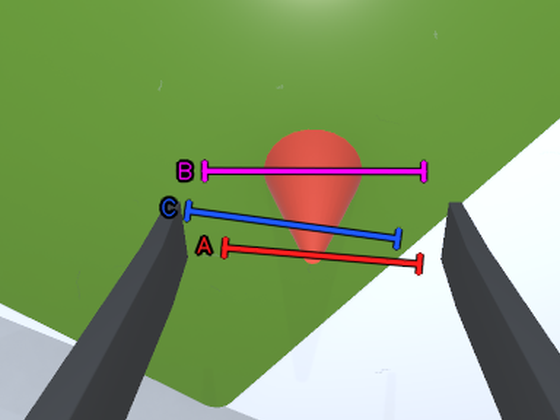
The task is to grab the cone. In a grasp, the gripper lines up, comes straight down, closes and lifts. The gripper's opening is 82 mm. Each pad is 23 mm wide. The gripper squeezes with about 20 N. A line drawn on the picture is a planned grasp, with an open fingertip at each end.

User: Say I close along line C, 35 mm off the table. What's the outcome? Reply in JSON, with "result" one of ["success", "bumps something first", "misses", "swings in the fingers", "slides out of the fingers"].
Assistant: {"result": "success"}
